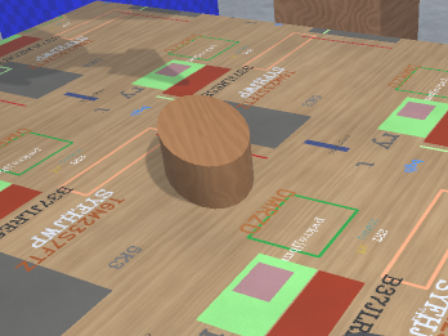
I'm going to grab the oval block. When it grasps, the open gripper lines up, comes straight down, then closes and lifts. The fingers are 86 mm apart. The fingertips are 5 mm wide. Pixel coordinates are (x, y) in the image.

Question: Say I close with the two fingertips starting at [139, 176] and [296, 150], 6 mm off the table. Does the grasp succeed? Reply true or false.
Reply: true
